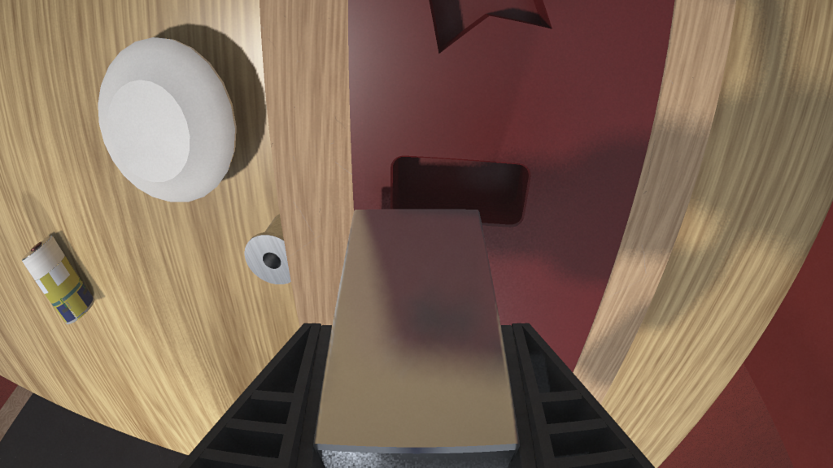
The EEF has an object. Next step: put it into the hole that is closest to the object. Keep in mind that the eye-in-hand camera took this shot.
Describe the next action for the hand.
Tilt the object's tail end 4.9° left and 5.9° towards the camera, pivoting on its tip. Shift the object 10.1 mm right and 7.3 mm towards the camera. Then guide it straight in.

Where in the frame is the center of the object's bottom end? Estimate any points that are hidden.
(416, 229)

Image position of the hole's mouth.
(459, 192)

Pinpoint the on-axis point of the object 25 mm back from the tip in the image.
(416, 304)

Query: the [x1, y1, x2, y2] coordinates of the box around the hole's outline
[392, 156, 530, 226]

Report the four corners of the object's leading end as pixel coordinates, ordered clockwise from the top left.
(356, 210), (476, 210), (472, 247), (360, 247)

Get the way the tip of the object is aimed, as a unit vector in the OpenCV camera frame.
[0.00, -0.62, 0.79]

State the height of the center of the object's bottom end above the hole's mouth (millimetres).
7.9

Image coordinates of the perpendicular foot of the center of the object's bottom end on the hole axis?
(459, 207)

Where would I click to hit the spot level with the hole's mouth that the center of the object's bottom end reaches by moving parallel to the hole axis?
(418, 214)
